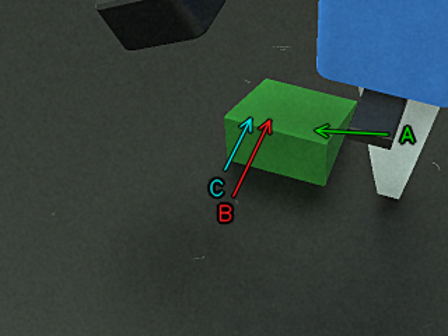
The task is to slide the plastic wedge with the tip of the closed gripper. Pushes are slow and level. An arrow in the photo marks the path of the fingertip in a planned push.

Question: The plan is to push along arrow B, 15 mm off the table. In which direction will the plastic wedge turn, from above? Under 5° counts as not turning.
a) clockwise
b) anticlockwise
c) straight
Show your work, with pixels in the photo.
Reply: The push goes from (233, 196) to (269, 120).
In the photo, it goes mostly up.
The center of mass is at (289, 128). Projected to the push's height, it's at (289, 122).
The push's line passes left of the center of mass.
Pushing up, left of the center of mass, turns it clockwise.
Answer: a
